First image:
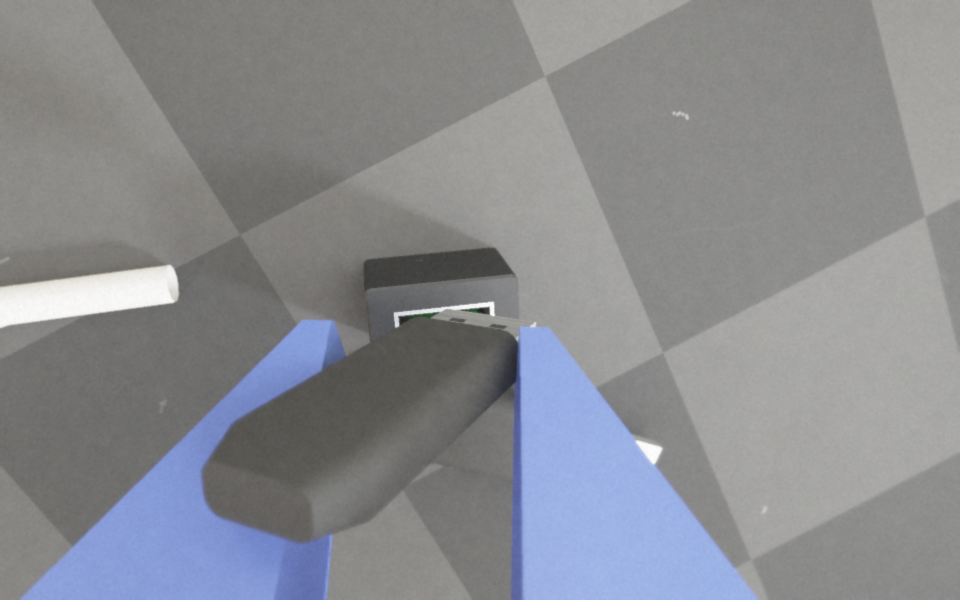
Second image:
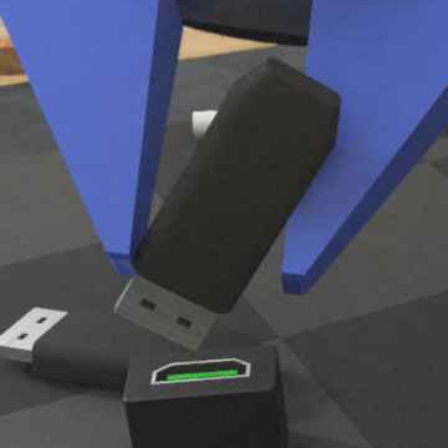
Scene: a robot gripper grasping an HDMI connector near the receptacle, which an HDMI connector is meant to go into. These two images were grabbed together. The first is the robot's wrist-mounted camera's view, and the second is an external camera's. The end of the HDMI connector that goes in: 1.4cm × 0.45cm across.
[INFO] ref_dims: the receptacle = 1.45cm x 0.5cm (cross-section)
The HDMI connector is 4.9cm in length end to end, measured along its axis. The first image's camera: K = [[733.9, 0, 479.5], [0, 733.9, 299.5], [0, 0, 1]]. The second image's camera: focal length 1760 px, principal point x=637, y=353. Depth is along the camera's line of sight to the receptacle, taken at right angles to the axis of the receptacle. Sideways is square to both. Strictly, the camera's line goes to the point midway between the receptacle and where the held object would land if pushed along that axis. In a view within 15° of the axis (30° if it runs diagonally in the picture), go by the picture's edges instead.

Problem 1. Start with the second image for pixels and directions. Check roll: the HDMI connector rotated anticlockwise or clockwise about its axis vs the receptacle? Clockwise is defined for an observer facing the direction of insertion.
clockwise
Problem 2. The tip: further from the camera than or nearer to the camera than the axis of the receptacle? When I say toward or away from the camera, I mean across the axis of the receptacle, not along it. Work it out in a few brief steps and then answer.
The second image: tip at x=156, y=325, receptacle at x=201, y=370
The first image: tip at x=490, y=329, receptacle at x=445, y=325
Let g be the gap along the axis, d the offset away from the second image's camera, and s the offset to the right in the second image
s ≈ -5.8 mm
In the second image it looks 8.1 mm out along the axis: 0.87 g + 0.5 d + 0.01 s = 8.1
In the first image it looks 2.5 mm out along the axis: 0.37 g + 0.93 d - 0.07 s = 2.5
Solving: g = 10.5 mm, d = -1.9 mm
Final answer: nearer
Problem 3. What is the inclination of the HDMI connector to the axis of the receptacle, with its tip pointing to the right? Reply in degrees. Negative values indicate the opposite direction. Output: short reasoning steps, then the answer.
Tip at x=156, y=325
30 mm back along its center line: x=244, y=181
If it were straight, that would be at x=126, y=152
The difference has a component of 111.7 px to the right
At about 6.8 px/mm, that's 111.7 / 6.8 = 16.4 mm
Its rear end leans asin(16.4 / 30) = 33° that way, so its tip points to the left
Final answer: -33
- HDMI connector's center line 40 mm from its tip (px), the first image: x=319, y=454
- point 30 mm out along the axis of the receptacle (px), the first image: x=475, y=413
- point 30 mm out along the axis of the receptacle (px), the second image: x=175, y=205
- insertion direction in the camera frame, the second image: [0.01, 0.86, 0.51]
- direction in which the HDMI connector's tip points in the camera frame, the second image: [-0.56, 0.73, 0.40]
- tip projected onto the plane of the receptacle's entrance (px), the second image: x=166, y=382
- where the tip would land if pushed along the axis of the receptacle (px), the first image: x=478, y=305
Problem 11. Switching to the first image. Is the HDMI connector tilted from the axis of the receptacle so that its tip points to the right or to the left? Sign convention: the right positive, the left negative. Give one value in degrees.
31
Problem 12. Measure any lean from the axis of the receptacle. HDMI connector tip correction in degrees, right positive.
-31
